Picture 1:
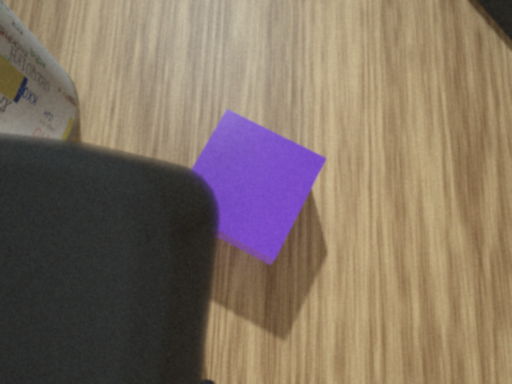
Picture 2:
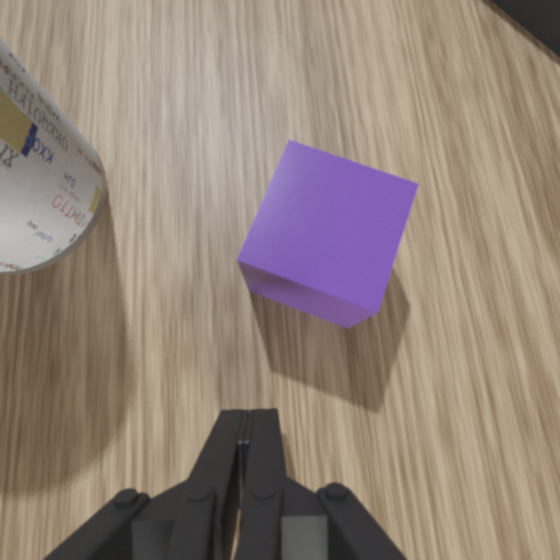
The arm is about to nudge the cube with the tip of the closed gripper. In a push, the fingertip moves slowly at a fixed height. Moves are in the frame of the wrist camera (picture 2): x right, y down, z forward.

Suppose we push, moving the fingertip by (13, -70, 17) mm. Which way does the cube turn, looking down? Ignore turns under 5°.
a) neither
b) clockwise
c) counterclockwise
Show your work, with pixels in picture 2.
The push goes from (249, 437) to (285, 242).
In picture 2, it goes mostly up.
The center of mass is at (321, 244). Projected to the push's height, it's at (318, 253).
The push's line passes left of the center of mass.
Pushing up, left of the center of mass, turns it clockwise.
Answer: b

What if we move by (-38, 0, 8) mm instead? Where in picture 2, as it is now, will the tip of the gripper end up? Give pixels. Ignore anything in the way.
(149, 427)
